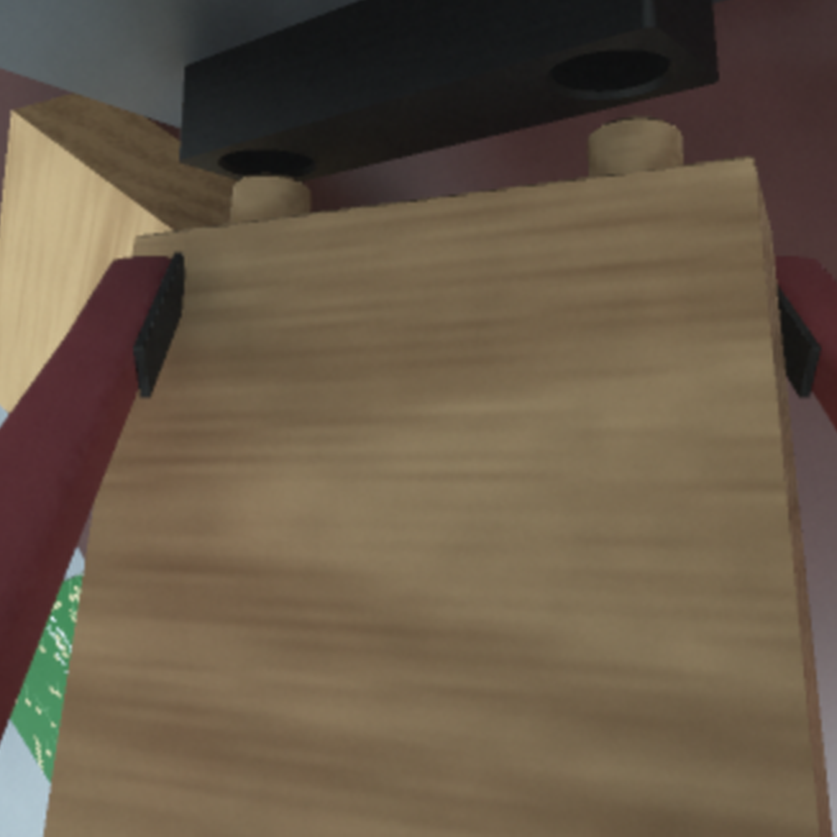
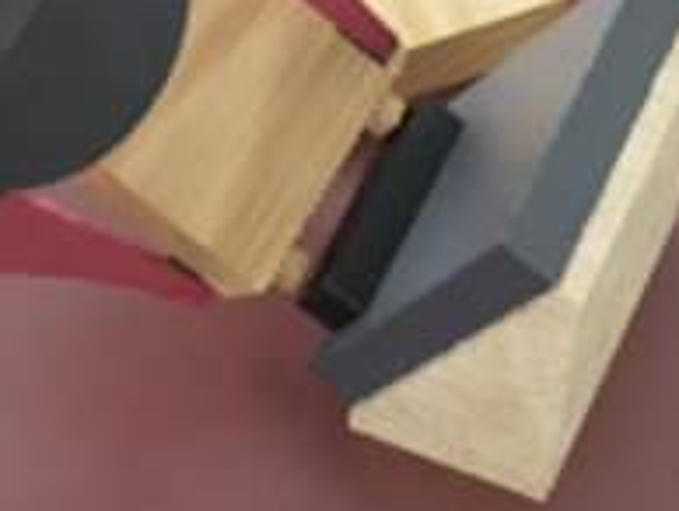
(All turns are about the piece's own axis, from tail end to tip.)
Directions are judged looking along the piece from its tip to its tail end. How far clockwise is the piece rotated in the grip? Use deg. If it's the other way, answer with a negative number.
24

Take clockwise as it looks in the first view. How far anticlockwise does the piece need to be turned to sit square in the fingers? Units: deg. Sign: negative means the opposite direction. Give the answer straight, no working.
-24

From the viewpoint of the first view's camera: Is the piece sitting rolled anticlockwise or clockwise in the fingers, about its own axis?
Anticlockwise

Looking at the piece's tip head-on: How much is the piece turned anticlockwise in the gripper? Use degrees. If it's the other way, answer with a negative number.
-24

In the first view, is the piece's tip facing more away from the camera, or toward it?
Away
